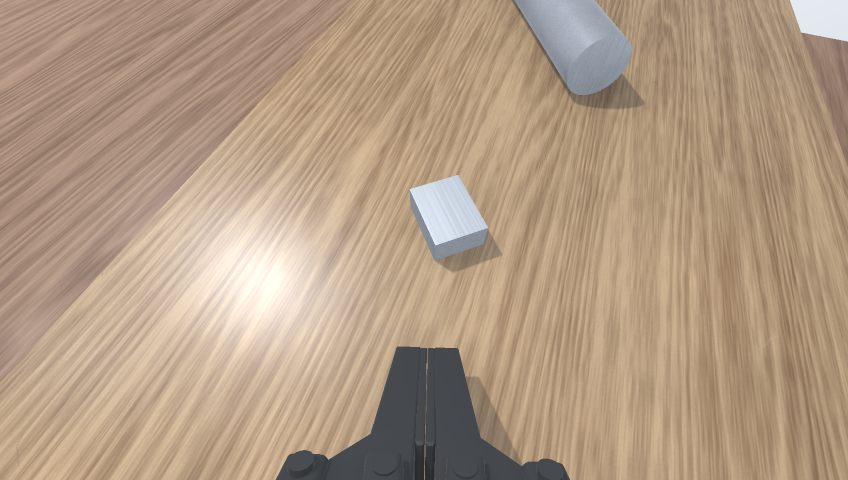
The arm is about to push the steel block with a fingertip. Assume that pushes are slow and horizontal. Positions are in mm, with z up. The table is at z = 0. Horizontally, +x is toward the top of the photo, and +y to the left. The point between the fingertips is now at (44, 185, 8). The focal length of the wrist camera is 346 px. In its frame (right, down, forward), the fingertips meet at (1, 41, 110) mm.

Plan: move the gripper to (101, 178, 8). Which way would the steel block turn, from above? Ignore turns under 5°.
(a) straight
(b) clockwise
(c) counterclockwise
b

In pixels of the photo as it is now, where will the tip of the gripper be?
(443, 221)
